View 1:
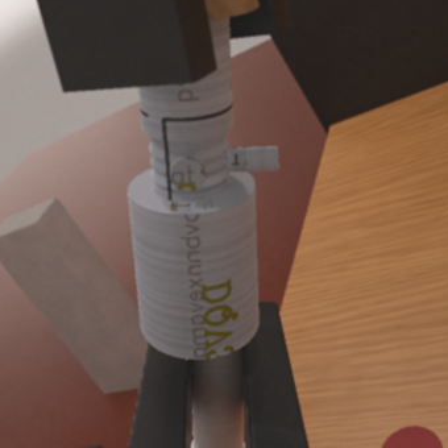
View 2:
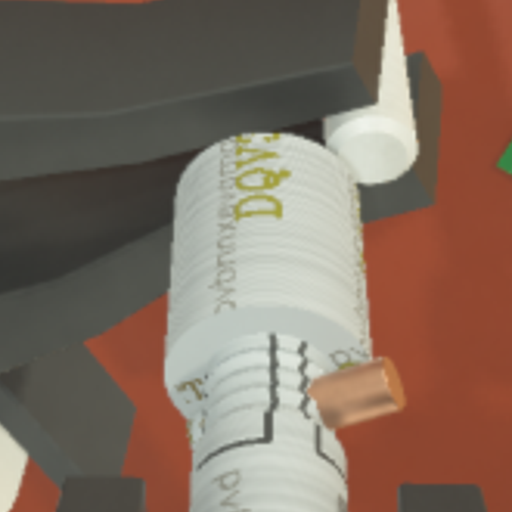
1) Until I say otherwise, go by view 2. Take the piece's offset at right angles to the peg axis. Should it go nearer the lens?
Yes

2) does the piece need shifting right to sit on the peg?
yes

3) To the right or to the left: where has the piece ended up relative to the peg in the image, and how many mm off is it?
To the left, 11.6 mm

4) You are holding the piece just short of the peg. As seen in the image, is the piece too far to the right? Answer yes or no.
No

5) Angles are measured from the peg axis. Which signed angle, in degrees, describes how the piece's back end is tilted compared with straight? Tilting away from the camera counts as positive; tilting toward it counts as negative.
-2°
